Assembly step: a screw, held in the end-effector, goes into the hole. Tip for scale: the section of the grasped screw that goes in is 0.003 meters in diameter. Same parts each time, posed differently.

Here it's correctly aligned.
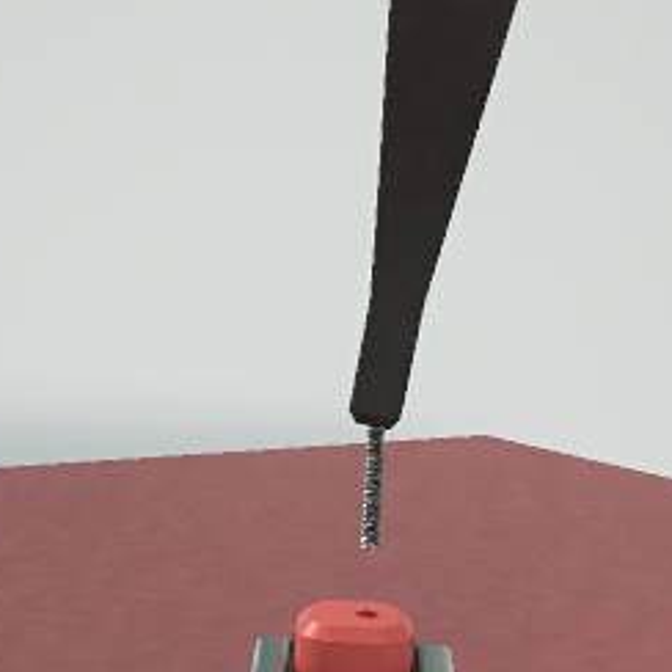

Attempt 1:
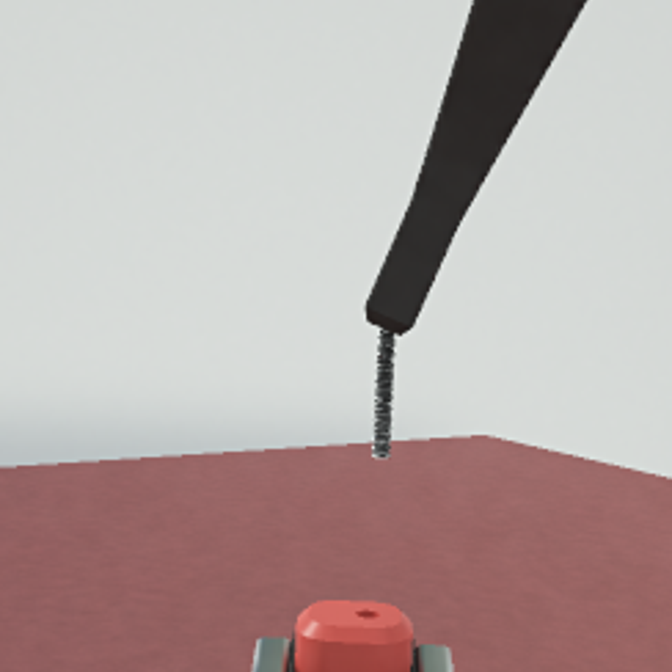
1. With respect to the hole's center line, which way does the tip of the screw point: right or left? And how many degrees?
0°
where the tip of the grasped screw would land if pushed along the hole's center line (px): (373, 613)

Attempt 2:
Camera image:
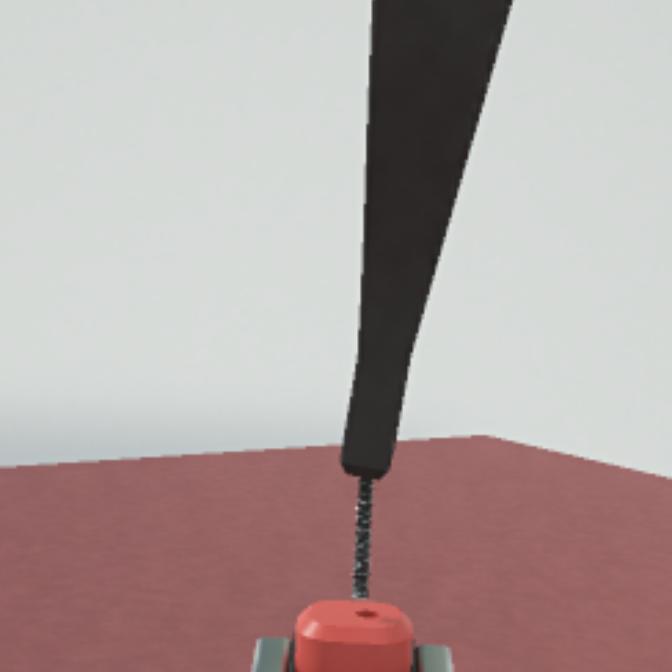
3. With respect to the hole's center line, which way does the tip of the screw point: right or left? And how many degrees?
left, 1°
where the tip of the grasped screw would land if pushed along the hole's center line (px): (358, 616)

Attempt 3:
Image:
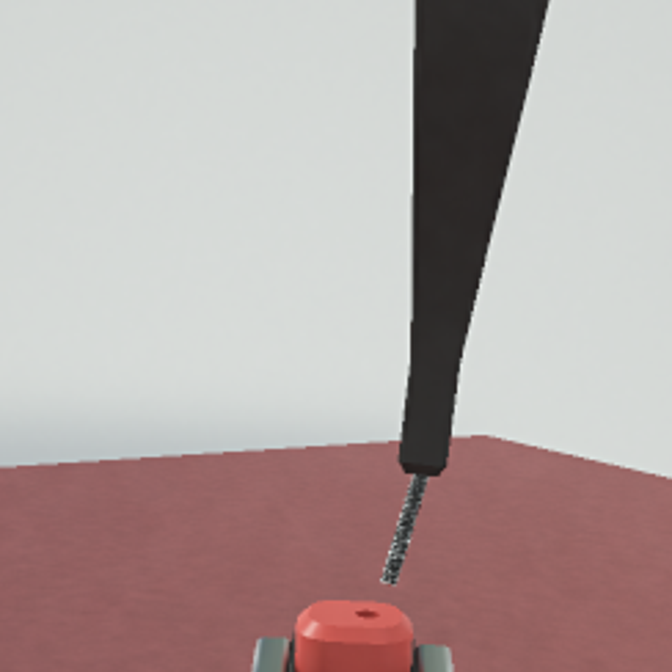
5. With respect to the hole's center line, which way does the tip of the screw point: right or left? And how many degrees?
left, 14°
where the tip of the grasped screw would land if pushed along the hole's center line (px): (387, 598)

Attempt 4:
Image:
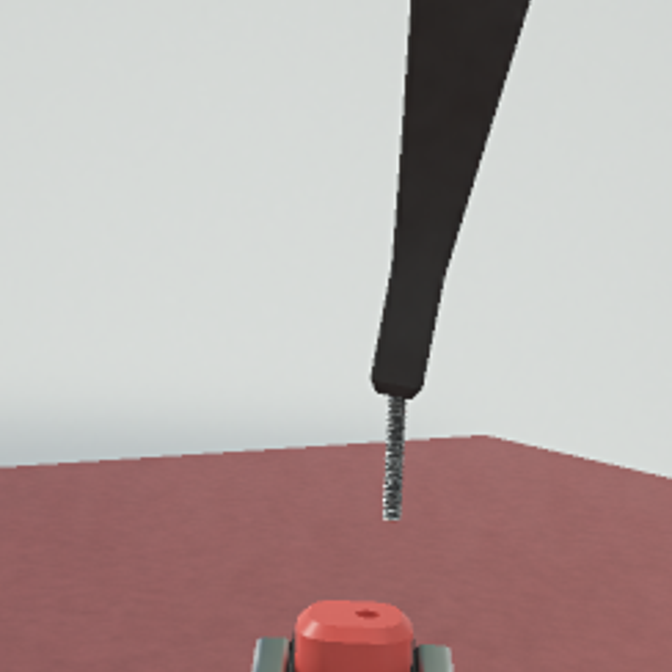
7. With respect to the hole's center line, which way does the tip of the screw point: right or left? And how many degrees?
0°
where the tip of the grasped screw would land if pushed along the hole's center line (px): (386, 619)

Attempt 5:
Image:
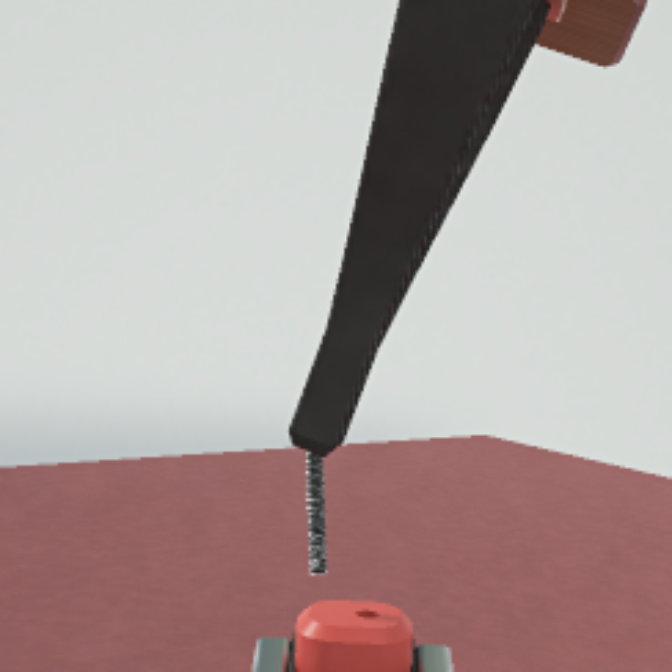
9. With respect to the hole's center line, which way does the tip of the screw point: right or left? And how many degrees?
right, 4°
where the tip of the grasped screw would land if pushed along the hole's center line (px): (317, 608)
